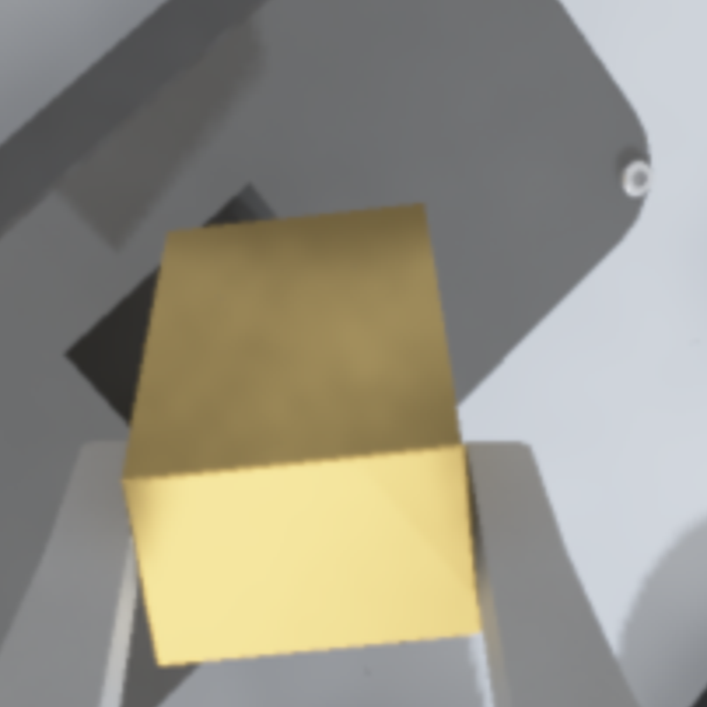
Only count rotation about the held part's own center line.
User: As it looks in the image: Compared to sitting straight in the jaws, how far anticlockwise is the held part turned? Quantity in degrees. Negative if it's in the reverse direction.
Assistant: +7

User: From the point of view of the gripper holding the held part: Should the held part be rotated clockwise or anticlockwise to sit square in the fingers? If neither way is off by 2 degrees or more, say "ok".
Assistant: Clockwise

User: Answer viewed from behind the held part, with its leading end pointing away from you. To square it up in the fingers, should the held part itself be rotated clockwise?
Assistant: Yes
